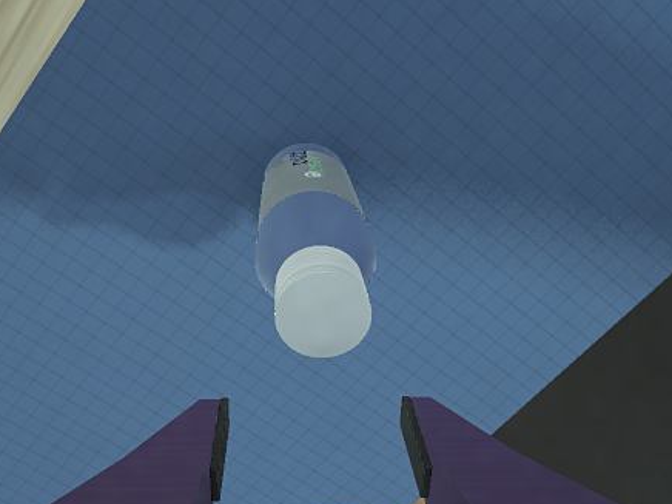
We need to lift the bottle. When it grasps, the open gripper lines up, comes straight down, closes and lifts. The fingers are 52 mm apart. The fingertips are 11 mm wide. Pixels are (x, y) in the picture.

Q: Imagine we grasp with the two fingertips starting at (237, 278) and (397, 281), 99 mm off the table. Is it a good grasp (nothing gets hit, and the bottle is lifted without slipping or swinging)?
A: Yes
